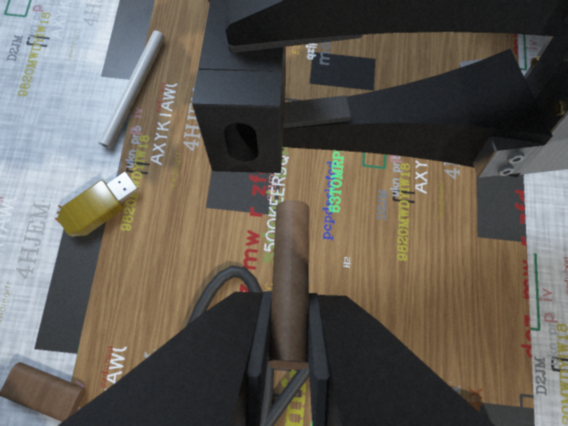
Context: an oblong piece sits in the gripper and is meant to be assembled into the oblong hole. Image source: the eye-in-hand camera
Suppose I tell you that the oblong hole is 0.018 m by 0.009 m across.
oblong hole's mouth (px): (241, 143)
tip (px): (292, 216)
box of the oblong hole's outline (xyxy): [223, 123, 258, 161]
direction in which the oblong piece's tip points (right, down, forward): [0.03, -0.89, 0.45]
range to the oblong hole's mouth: 11.8 cm
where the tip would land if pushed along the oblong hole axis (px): (294, 144)
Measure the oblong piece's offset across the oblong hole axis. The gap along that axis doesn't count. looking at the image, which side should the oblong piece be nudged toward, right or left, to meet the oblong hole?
left
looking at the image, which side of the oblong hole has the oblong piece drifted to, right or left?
right
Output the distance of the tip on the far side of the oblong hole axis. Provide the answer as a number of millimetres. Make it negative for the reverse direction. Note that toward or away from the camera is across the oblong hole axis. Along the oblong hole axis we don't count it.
-1.3
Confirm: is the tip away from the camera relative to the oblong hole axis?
no
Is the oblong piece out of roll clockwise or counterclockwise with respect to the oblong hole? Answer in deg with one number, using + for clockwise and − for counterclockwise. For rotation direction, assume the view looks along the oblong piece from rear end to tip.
0
